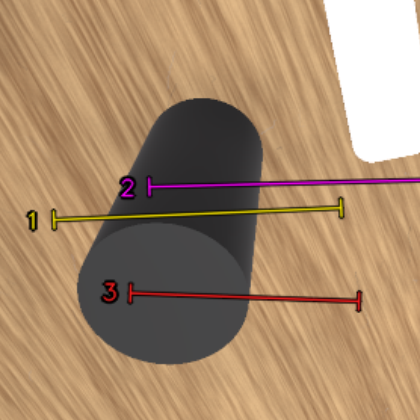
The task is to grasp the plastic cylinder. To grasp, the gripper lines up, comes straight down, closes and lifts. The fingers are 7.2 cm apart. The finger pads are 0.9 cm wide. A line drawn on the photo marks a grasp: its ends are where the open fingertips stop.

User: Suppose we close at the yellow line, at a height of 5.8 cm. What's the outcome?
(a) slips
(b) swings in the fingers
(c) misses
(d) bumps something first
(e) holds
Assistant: e
